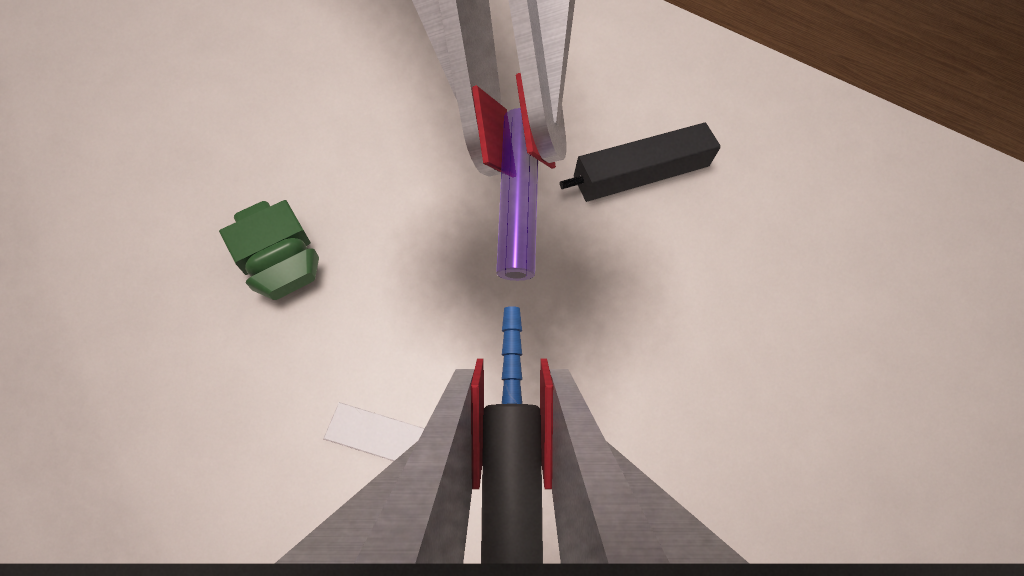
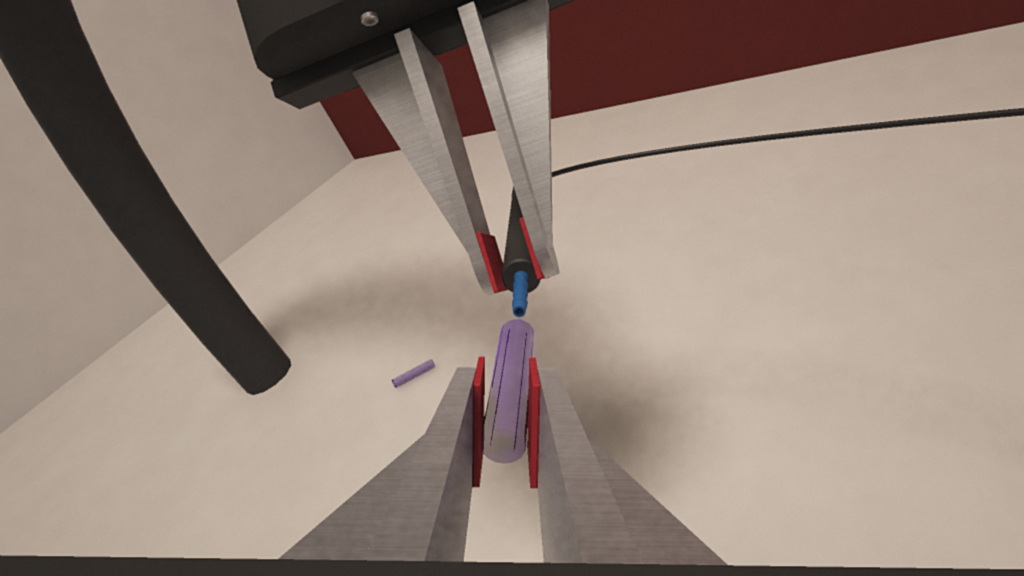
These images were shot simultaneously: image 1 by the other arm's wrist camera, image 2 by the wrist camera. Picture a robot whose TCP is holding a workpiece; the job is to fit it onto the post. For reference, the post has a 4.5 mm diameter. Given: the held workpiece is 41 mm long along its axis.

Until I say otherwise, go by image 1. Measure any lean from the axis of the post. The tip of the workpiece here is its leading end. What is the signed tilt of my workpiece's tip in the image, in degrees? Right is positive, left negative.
-2°
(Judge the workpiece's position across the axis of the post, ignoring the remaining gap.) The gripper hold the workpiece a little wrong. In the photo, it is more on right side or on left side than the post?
Right side
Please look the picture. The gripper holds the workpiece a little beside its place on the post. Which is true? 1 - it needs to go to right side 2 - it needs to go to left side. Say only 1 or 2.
2
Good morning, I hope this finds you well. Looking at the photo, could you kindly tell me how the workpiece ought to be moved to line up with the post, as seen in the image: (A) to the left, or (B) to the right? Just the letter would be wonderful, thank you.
A
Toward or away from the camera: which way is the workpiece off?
Away from the camera
